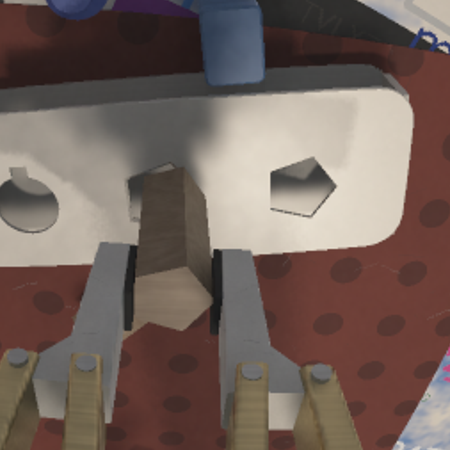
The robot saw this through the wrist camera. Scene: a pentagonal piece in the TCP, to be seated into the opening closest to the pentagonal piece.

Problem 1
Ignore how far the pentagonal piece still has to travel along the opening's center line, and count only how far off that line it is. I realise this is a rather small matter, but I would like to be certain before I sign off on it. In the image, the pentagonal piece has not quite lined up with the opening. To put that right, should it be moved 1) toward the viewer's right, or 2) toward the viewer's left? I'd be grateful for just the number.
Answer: 2
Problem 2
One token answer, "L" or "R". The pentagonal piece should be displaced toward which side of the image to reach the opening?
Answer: L
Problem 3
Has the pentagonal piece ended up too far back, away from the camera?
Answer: No
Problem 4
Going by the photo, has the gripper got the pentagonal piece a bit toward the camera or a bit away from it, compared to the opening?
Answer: A bit toward the camera, 3.1 mm.
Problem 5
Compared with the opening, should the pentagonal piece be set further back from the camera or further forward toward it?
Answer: Further back
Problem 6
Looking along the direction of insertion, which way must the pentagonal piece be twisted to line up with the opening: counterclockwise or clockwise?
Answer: counterclockwise
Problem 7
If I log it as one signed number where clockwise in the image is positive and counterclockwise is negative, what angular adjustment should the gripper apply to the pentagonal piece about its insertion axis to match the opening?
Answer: -7°
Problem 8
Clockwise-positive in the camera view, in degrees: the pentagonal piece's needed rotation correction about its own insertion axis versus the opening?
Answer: -7°
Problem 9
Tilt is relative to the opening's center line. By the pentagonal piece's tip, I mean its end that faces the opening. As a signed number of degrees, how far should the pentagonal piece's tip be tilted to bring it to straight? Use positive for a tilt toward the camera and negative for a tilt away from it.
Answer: +2°
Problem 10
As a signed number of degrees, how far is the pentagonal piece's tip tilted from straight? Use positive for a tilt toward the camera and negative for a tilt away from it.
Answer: -2°
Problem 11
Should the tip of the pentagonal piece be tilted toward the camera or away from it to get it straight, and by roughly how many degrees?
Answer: Toward the camera, 2°
